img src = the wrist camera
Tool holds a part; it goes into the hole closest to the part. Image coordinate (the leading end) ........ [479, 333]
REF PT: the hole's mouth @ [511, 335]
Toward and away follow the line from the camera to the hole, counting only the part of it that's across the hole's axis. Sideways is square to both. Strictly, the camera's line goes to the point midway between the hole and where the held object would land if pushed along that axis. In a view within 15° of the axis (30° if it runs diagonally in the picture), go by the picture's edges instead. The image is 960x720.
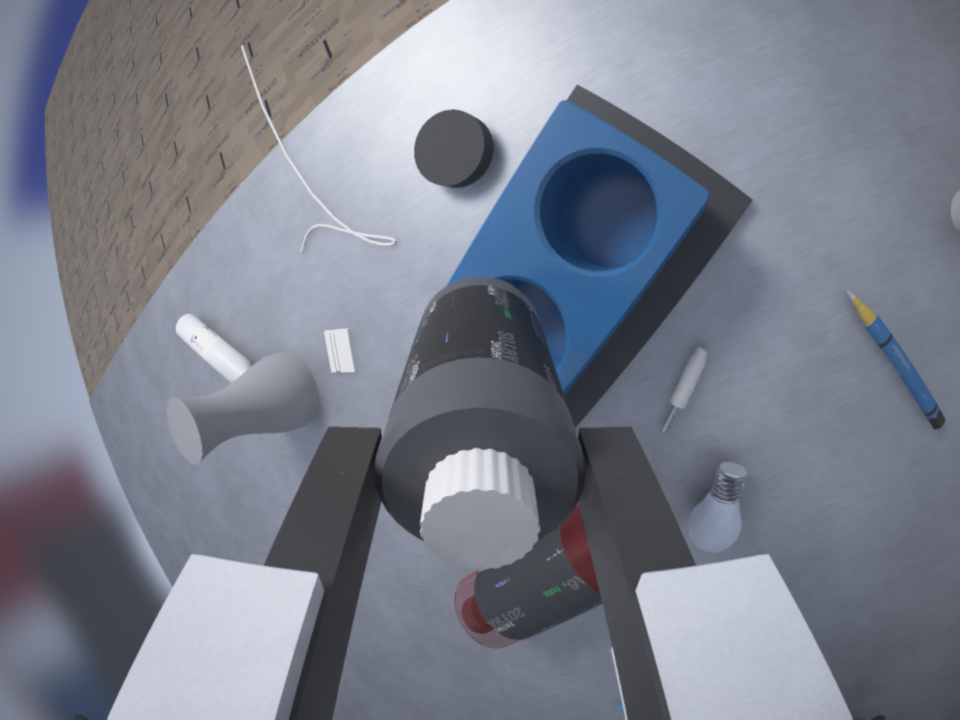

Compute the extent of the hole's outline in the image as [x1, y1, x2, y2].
[462, 279, 565, 388]

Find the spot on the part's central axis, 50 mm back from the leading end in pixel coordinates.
[479, 400]

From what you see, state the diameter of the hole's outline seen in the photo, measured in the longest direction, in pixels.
110 px

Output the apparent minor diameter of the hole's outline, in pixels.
100 px

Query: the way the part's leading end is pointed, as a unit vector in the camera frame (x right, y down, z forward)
[0.00, -0.43, 0.90]

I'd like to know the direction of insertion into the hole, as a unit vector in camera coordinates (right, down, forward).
[0.43, -0.23, 0.87]

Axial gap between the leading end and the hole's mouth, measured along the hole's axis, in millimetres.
38.1 mm

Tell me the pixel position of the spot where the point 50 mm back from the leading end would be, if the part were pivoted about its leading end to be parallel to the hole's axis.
[403, 365]

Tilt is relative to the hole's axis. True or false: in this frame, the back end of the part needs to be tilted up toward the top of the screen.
True

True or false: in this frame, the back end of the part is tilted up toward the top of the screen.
False

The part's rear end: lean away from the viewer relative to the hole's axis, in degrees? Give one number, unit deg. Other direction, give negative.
-18.2

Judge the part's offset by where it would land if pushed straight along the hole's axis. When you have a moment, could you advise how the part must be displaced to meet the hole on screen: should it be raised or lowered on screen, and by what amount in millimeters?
Lowered, 6.1 mm

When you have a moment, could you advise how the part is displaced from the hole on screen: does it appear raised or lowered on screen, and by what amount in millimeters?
Raised, 6.1 mm

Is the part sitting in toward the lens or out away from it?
in

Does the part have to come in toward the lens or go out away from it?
out
